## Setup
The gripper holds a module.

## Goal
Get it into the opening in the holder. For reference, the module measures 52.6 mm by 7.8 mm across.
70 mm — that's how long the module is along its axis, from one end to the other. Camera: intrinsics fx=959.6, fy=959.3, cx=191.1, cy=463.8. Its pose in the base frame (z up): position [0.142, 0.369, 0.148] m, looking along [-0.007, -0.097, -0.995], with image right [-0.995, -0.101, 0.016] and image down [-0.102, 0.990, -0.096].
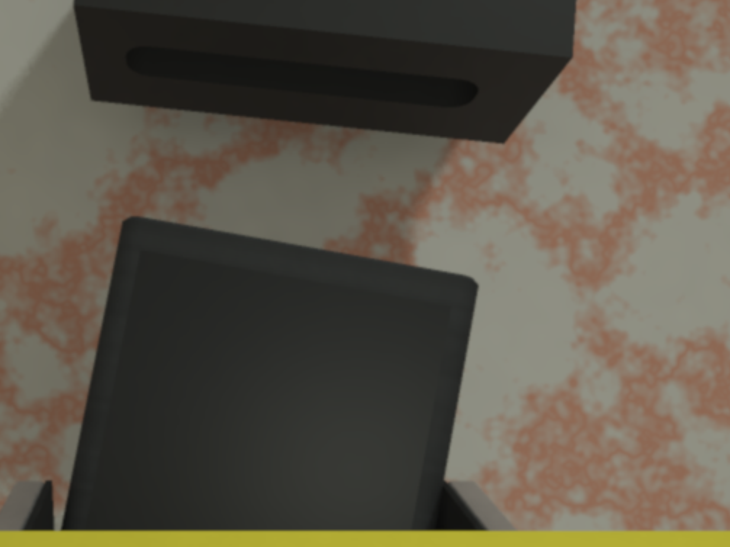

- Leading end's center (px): (299, 251)
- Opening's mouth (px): (301, 77)
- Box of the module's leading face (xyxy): [128, 218, 470, 285]
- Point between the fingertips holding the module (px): (244, 527)
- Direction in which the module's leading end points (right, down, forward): [0.19, -0.98, 0.05]
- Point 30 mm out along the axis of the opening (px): (283, 268)
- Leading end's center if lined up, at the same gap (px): (284, 257)
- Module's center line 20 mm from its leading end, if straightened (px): (286, 385)
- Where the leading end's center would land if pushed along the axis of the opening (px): (316, 68)

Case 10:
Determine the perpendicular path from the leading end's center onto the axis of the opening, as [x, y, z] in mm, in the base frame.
[1.8, 0.0, -3.1]

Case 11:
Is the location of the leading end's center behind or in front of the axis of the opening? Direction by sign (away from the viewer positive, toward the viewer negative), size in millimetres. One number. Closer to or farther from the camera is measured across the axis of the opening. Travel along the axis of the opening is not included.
-3

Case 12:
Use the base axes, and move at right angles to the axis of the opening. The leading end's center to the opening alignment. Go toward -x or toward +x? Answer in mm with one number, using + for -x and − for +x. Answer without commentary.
-2

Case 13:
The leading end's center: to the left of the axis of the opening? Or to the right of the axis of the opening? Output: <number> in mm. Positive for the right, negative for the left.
2

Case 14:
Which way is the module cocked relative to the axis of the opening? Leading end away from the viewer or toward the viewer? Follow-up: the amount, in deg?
2° toward

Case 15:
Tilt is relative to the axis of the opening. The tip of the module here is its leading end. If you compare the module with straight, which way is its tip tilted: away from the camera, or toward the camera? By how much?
Toward the camera, 2 degrees

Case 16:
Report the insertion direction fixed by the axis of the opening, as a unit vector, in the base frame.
[0.00, -1.00, 0.00]

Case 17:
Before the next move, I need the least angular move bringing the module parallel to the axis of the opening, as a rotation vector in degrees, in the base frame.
[2, 0, 5]

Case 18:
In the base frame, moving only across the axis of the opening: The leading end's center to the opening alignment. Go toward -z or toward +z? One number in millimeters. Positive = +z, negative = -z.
-3

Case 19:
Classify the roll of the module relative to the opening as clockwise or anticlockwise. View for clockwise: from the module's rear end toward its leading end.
Anticlockwise
